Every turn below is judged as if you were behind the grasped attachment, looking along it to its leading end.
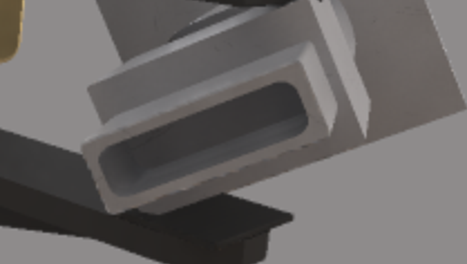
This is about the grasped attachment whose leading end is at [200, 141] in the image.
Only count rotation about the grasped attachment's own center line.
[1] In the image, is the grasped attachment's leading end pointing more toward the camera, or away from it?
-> Toward
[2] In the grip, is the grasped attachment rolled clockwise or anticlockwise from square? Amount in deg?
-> Clockwise, 29°
